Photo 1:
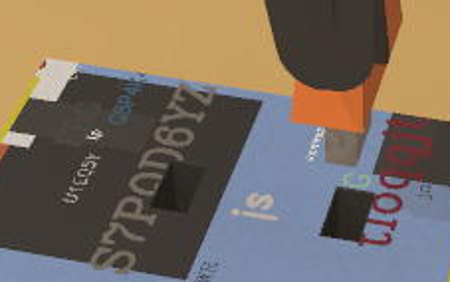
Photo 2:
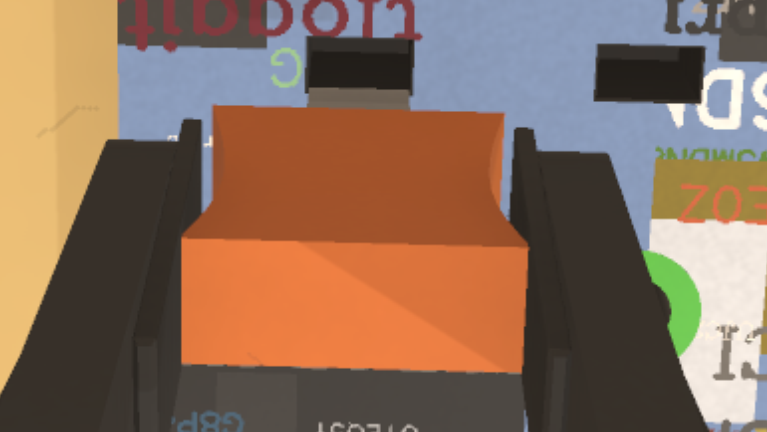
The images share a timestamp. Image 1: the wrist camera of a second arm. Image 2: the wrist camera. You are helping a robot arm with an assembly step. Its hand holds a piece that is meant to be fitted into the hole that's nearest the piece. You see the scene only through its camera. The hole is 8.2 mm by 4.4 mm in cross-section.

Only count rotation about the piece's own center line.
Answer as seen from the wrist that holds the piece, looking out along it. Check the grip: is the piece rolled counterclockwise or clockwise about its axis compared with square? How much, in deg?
0°
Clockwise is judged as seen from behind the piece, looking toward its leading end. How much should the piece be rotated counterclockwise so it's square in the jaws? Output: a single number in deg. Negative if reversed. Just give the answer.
0
